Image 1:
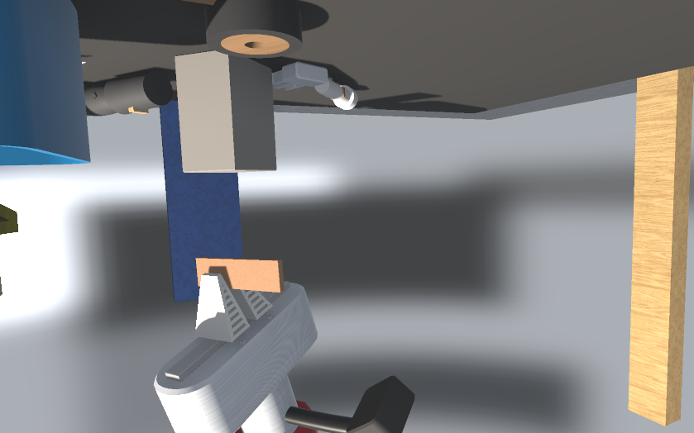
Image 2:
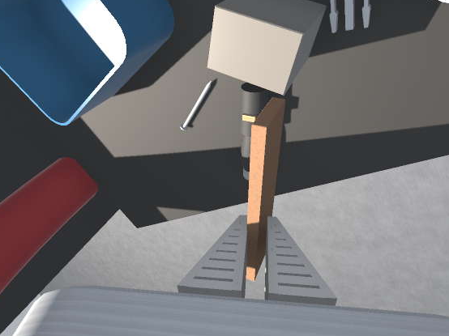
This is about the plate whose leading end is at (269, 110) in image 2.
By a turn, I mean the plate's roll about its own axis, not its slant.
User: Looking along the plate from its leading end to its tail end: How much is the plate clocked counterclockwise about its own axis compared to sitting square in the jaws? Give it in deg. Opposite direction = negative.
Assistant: -17
